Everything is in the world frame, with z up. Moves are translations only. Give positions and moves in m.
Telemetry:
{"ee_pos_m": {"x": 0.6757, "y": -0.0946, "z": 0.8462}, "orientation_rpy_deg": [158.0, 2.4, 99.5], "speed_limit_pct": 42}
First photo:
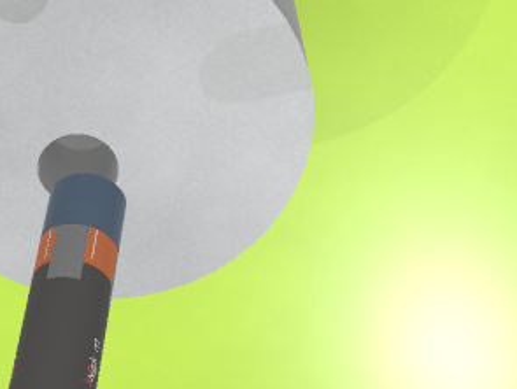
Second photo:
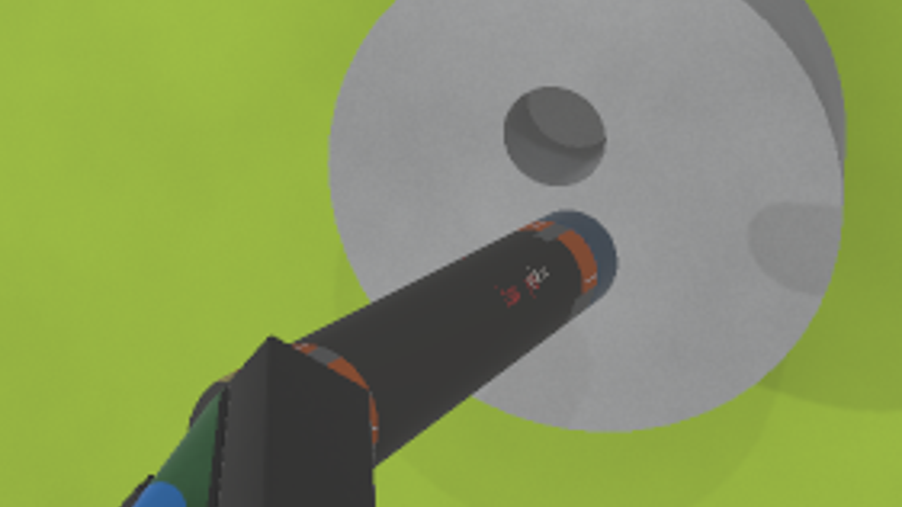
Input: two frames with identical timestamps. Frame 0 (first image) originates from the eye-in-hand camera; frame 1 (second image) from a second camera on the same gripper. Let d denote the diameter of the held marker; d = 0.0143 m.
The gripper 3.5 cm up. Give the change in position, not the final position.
{"x": 0.0000, "y": 0.0000, "z": 0.0350}
